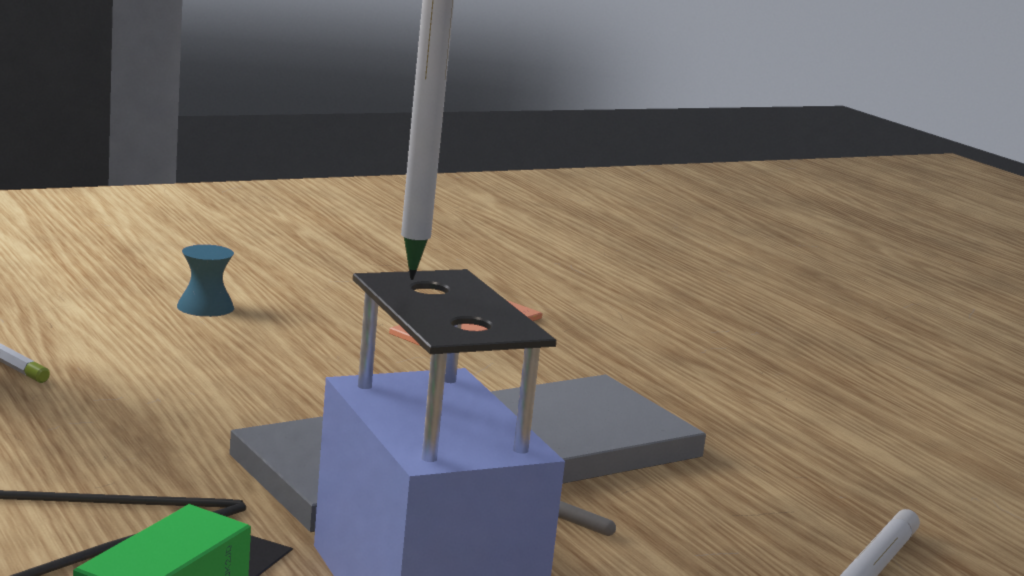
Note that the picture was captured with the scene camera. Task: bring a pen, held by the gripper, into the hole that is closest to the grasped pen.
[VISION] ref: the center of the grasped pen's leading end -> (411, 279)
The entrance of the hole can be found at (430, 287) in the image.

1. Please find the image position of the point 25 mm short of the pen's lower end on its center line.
(418, 208)
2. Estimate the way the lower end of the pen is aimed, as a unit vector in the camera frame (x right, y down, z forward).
[-0.11, 0.94, 0.31]
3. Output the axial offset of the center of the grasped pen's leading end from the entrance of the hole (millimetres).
3.7
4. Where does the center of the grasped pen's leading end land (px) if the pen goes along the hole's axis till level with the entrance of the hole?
(411, 289)
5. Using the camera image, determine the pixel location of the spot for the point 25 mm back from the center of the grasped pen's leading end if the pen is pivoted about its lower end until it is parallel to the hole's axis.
(418, 208)
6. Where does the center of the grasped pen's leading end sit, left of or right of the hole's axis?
Left
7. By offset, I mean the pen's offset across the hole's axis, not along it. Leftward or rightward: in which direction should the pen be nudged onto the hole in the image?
Rightward
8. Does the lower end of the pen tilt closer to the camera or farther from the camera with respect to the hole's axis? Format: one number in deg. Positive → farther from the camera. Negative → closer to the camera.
0.4
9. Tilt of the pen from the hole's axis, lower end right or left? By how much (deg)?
0.4 deg left
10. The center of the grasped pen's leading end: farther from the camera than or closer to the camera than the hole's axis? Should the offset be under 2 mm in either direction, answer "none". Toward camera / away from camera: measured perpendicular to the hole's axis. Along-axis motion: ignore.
Closer
